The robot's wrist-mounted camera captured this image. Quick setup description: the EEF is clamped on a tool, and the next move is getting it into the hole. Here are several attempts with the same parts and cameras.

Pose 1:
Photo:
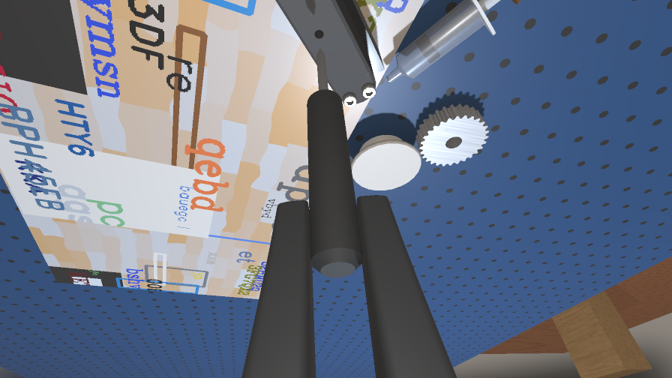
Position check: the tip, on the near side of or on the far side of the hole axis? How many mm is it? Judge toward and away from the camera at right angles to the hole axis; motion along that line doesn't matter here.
0.0 mm
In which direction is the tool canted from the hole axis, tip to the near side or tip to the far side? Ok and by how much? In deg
0 deg
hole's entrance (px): (319, 34)
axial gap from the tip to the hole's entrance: 12.0 mm

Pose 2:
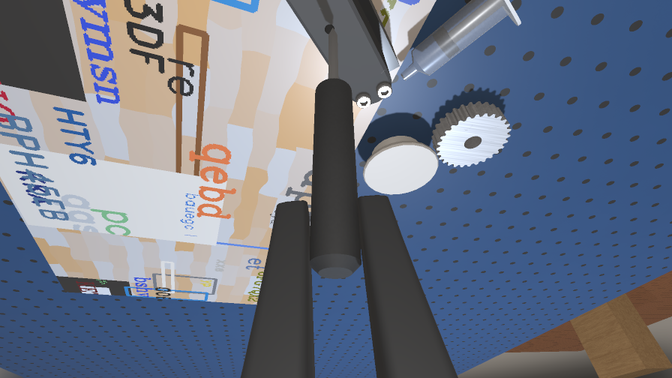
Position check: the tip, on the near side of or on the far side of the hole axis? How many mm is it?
near side, 0.7 mm
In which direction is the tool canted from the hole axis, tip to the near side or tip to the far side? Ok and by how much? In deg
near side, 6 deg
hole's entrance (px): (329, 29)
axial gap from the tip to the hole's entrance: 1.4 mm

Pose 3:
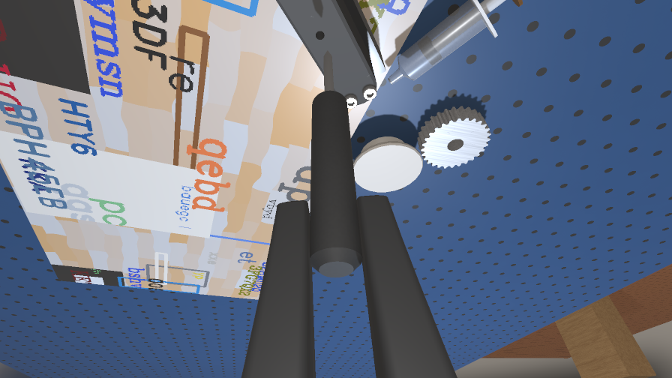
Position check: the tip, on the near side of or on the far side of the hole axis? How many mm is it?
far side, 0.7 mm
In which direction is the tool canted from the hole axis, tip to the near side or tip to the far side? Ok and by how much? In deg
0 deg
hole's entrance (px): (320, 35)
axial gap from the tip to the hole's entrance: 11.8 mm

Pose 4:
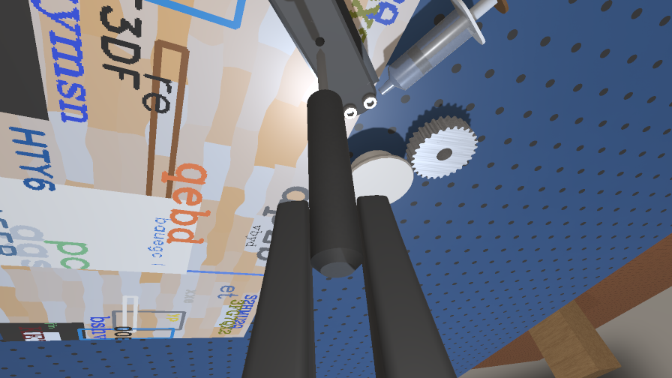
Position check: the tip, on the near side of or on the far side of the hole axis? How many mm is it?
far side, 1.8 mm
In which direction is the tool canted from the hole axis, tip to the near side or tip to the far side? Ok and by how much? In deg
near side, 2 deg
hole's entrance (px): (319, 41)
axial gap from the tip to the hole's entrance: 2.1 mm

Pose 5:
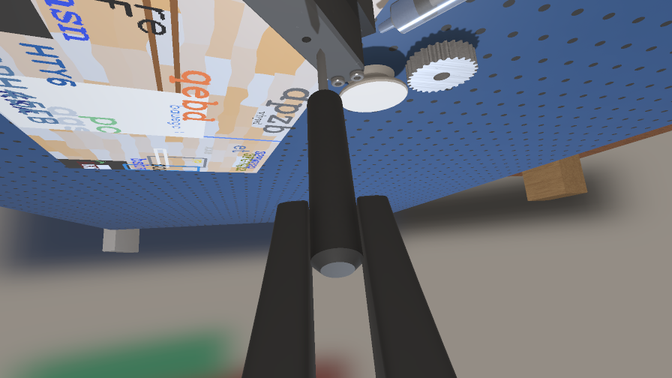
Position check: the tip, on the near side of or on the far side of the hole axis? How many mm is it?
near side, 0.1 mm
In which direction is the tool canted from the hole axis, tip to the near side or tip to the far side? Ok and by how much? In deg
far side, 29 deg
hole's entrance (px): (306, 39)
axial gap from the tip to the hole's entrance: 4.5 mm

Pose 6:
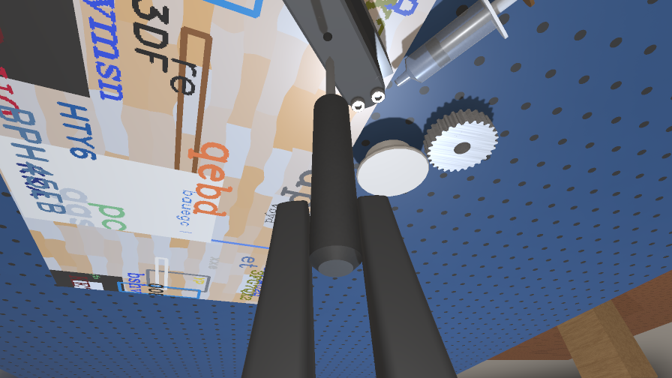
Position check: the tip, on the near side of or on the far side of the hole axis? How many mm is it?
far side, 4.6 mm
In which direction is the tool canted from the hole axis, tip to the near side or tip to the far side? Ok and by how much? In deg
far side, 2 deg
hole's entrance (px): (327, 36)
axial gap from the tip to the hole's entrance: 7.0 mm

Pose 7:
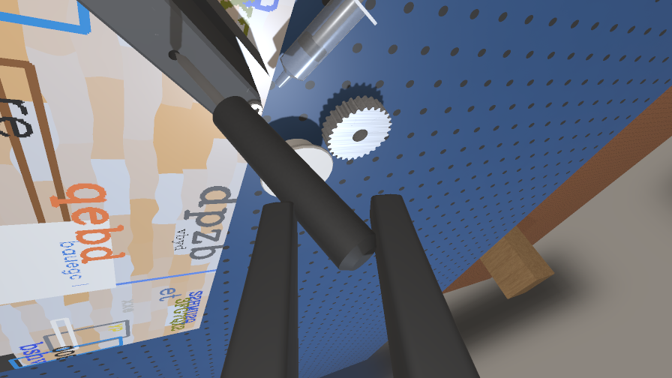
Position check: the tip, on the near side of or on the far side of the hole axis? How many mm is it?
near side, 0.9 mm
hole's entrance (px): (174, 55)
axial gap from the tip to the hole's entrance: 0.2 mm

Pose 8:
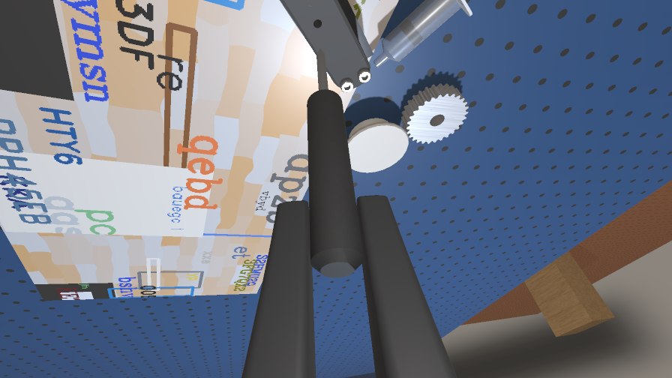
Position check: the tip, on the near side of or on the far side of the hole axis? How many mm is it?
near side, 1.6 mm
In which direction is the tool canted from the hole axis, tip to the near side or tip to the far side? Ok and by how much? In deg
far side, 3 deg
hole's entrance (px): (317, 23)
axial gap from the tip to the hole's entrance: 22.3 mm
